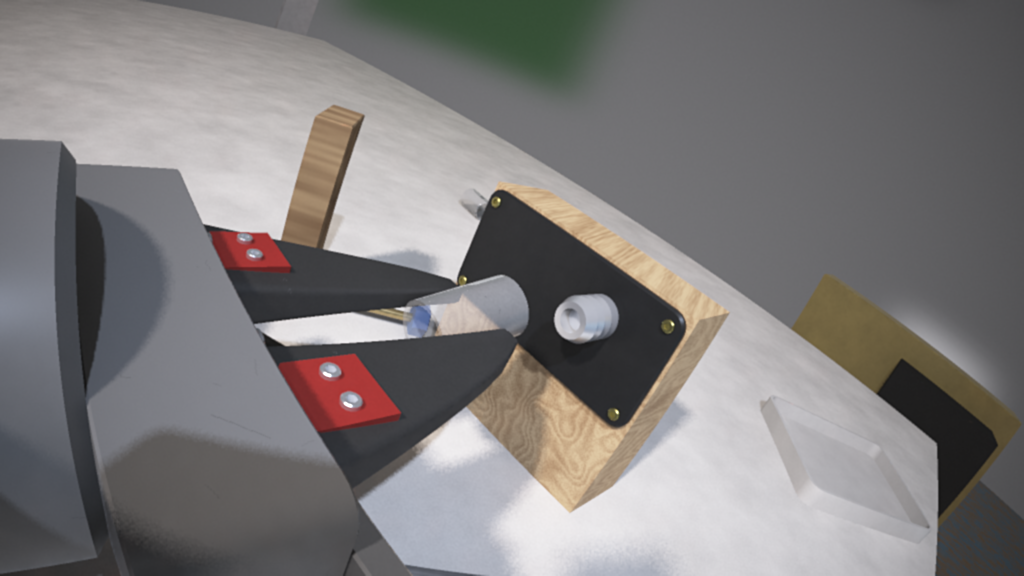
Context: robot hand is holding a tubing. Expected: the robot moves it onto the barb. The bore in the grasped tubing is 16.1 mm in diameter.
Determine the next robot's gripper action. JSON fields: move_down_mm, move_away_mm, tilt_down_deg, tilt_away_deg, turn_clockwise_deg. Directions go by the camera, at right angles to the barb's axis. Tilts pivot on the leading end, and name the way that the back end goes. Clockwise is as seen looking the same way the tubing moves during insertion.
{"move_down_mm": 6.6, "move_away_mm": -7.4, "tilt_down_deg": -11, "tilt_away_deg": -8, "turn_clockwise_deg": 0}
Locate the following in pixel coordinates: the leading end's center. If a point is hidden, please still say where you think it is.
x=506, y=305
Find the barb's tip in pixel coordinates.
x=570, y=320
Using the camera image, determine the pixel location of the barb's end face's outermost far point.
x=554, y=322
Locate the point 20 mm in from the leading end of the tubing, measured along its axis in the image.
x=453, y=324
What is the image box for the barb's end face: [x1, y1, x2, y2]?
[554, 301, 585, 339]
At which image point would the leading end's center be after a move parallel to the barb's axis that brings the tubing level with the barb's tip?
x=549, y=302
